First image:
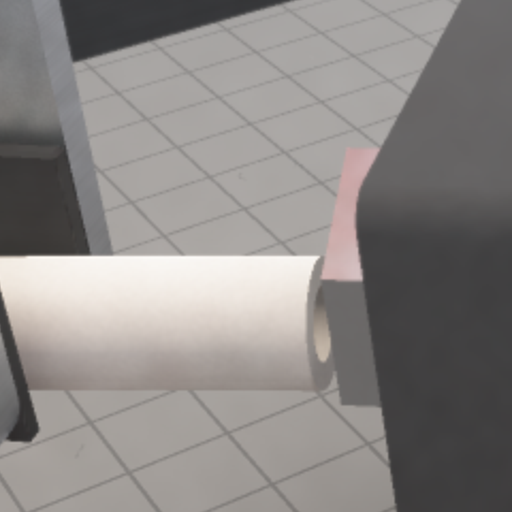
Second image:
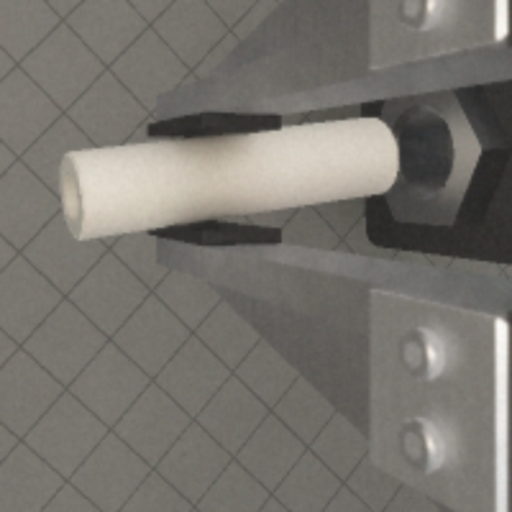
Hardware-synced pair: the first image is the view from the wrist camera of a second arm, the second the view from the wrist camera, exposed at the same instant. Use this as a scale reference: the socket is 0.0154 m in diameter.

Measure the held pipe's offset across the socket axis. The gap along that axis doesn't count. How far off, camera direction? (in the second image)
6 mm too far from the camera.
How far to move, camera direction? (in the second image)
6 mm toward the camera.
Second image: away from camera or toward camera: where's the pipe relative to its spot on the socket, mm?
away from camera, 6 mm
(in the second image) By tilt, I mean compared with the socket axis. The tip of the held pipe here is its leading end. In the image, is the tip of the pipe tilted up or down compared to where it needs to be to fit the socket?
up
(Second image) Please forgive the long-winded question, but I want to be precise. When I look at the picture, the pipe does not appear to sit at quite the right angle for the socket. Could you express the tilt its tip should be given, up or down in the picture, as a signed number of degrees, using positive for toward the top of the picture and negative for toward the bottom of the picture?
-4°
